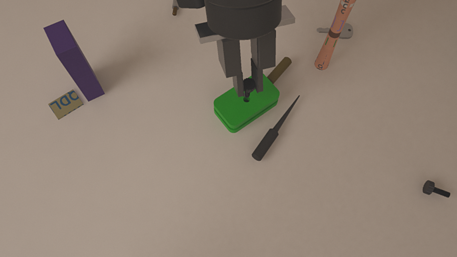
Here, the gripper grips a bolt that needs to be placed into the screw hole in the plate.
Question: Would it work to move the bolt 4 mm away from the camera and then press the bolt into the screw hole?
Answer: Yes. It's already straight, so go ahead.
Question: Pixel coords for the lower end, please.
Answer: [246, 95]
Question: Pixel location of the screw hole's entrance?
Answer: [246, 99]
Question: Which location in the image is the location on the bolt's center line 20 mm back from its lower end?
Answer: [248, 85]
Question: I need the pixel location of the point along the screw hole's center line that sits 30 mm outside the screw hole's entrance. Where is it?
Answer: [248, 85]
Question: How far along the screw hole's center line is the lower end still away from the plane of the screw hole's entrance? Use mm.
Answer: 16 mm
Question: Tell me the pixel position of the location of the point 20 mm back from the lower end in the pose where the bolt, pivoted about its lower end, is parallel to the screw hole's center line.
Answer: [247, 85]
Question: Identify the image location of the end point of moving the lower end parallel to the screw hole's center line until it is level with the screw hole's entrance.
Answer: [246, 102]
